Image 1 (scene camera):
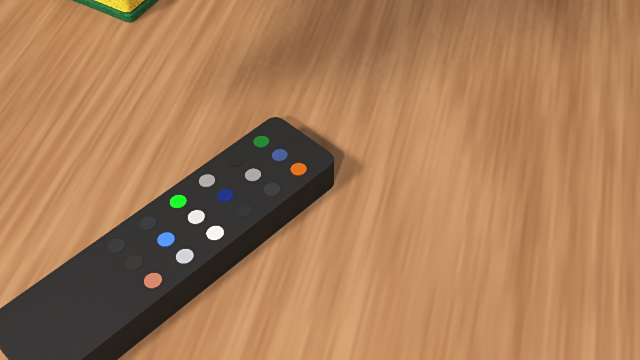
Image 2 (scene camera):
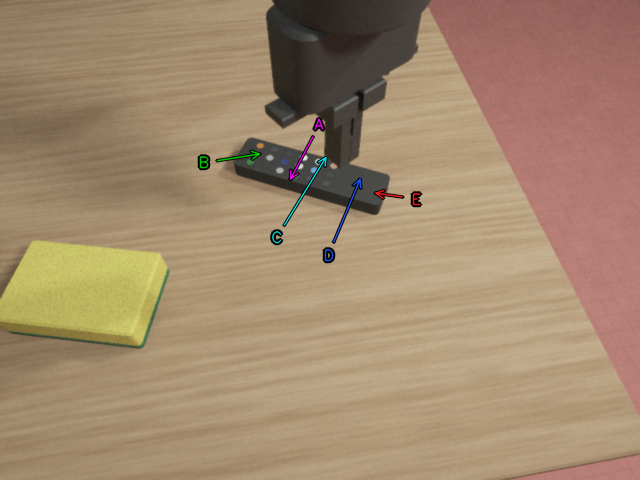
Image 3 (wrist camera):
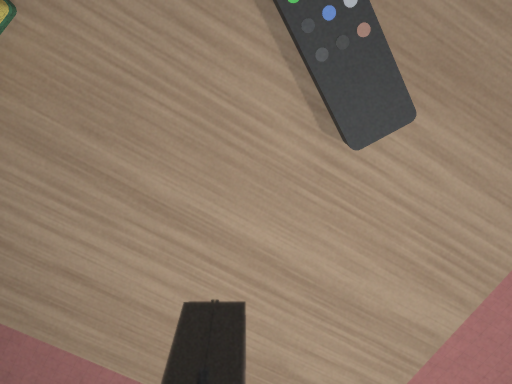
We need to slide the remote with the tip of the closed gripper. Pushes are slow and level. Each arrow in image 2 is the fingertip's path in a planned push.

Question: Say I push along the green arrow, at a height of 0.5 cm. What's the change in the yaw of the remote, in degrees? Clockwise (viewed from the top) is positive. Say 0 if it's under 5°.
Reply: 10
